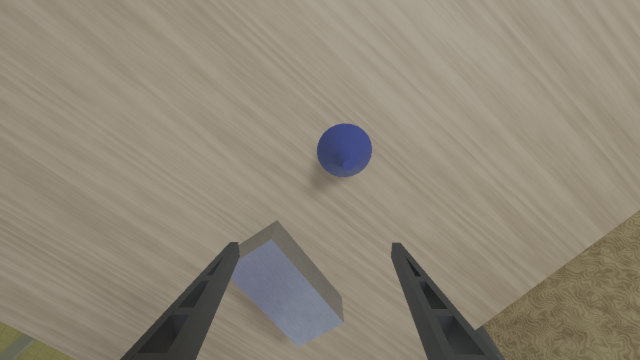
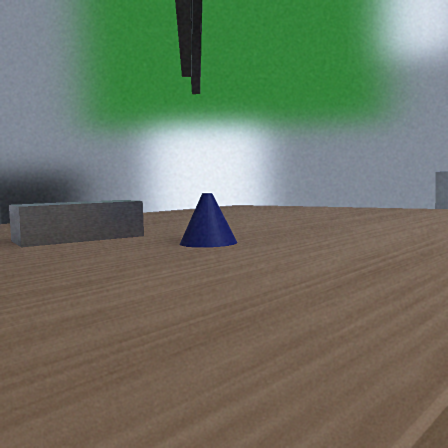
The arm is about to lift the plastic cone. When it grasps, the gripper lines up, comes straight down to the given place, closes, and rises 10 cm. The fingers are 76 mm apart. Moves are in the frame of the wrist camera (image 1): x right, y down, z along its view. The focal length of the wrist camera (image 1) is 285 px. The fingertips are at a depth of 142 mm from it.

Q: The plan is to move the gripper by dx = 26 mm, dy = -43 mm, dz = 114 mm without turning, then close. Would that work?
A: No

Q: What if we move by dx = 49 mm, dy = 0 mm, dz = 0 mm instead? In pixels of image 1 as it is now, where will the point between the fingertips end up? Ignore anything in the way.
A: [412, 249]

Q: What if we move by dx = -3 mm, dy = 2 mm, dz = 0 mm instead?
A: [308, 253]

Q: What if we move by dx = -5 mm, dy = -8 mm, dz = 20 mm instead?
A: [306, 227]

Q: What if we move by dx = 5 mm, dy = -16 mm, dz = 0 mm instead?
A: [324, 217]
